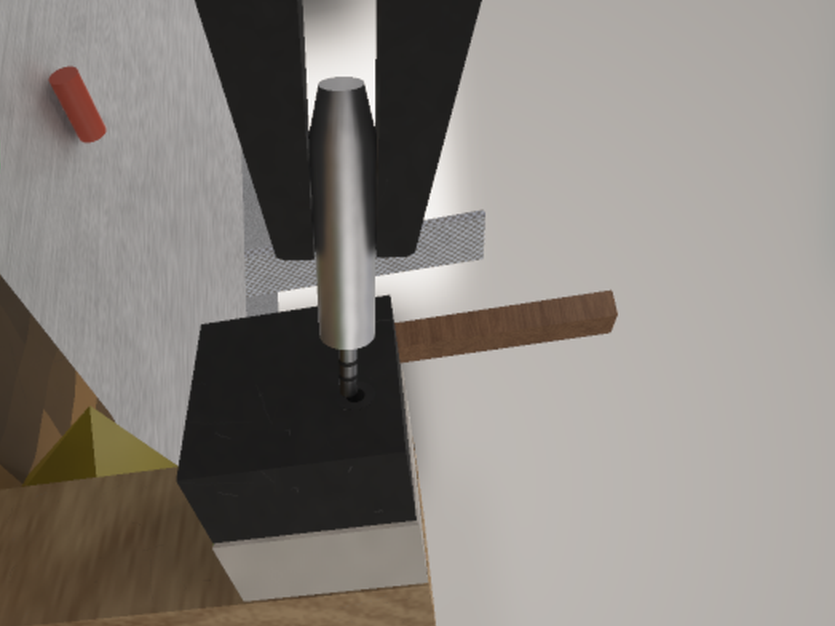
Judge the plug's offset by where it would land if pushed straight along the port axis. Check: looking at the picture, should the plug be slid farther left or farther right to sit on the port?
Farther right
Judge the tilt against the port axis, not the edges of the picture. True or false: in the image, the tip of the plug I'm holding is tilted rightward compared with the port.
False
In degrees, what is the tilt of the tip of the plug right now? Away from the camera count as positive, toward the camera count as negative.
-5.7°
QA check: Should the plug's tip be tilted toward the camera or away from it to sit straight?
The tip should be tilted 5.7° away from the camera.
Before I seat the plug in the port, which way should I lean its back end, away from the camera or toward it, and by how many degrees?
Toward the camera, by 5.7 degrees.
